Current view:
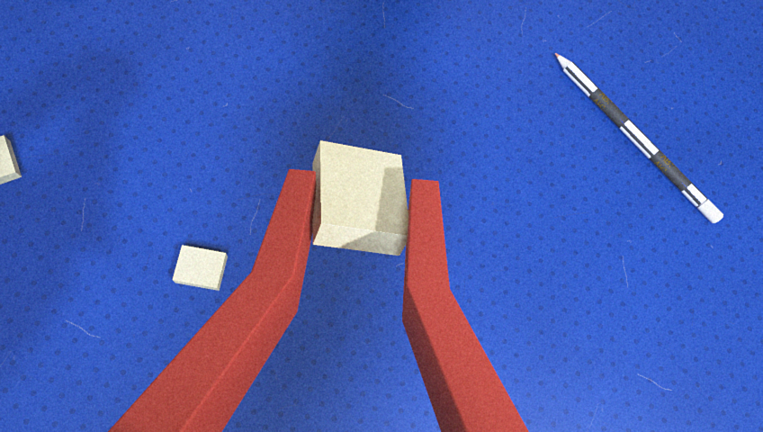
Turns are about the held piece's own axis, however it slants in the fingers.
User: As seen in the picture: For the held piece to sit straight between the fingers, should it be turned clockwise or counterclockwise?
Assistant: counterclockwise
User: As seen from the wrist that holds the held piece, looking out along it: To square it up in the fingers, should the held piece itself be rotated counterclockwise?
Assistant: yes
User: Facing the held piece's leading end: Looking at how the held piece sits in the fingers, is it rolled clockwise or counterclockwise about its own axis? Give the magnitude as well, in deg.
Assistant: 16° counterclockwise
